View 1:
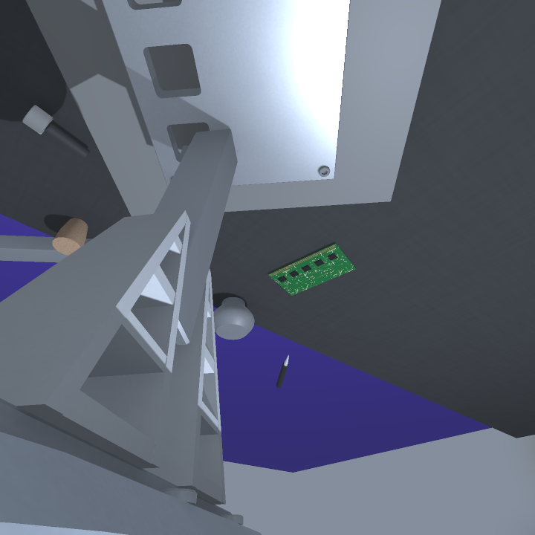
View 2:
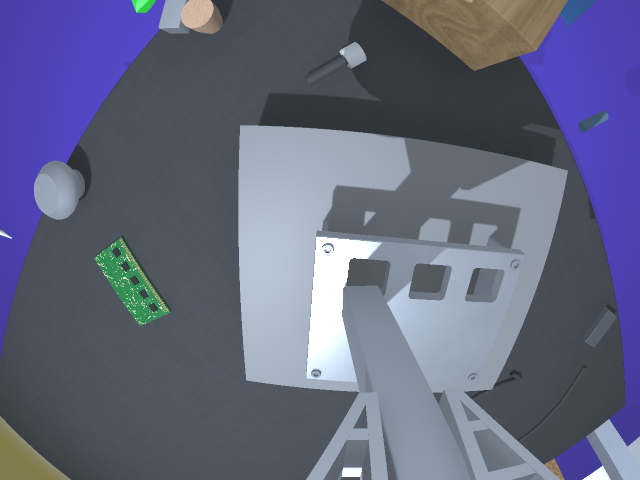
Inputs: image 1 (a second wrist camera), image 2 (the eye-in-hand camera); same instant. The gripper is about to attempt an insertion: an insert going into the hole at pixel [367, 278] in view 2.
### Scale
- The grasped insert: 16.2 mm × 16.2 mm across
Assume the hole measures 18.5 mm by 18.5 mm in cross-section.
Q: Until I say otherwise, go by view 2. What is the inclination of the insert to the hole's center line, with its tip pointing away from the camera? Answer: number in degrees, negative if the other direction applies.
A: 2
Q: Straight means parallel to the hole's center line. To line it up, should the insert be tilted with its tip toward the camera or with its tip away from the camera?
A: Tilt it 2° with its tip toward the camera.
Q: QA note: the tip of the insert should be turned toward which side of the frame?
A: Right
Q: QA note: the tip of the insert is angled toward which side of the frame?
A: Left
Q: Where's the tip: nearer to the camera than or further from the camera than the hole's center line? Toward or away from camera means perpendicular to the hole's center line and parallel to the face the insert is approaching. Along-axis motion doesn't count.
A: further
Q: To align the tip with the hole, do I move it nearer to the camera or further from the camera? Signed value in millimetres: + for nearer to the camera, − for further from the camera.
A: 10
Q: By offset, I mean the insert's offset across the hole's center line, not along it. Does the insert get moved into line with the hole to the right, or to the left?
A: right
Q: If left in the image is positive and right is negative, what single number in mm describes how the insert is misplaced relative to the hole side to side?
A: +5 mm
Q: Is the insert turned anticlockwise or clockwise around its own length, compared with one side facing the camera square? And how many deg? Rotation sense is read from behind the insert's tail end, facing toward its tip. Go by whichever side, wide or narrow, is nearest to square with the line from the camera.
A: clockwise, 21 degrees
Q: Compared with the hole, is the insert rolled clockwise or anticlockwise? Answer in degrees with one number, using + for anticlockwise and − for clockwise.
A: 4
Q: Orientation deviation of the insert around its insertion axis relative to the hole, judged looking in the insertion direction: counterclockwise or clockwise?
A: counterclockwise
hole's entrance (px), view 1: (191, 143)
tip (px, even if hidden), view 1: (217, 147)
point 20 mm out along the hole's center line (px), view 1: (185, 168)
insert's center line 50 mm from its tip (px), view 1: (193, 210)
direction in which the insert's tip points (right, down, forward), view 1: [0.06, -0.69, 0.72]
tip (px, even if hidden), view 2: (359, 301)
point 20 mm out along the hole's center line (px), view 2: (372, 301)
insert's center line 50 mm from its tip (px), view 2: (384, 370)
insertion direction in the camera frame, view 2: [0.05, -0.34, 0.94]
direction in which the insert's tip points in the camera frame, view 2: [-0.06, -0.29, 0.96]
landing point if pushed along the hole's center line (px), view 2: (359, 299)
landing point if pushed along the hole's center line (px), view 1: (217, 145)
